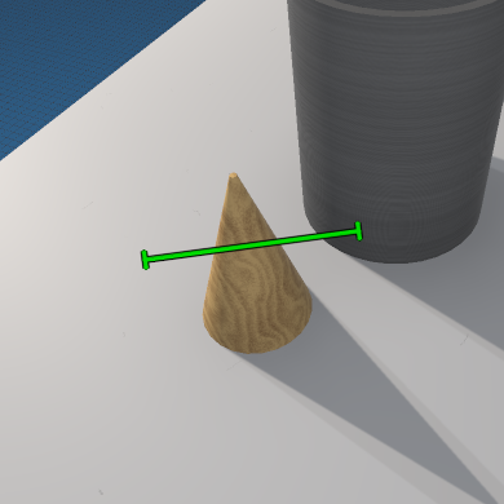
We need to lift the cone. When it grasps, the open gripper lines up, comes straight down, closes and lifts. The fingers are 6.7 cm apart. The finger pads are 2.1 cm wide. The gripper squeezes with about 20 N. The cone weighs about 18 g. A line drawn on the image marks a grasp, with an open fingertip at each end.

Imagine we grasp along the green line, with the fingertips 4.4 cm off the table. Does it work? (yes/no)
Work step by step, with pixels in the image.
Open fingertips: [145, 259] and [358, 231]
Way in: clear.
The fingers overlap it by 2.1 cm from their tips.
Width at the pads: 1.4 cm
Once gripped, the pads press on it about 15° from head-on.
Weight: about 18 g
Center of mass: [251, 277], 0.3 cm horizontally from the middle of where it's gripped
The pads can hold that.
Answer: yes
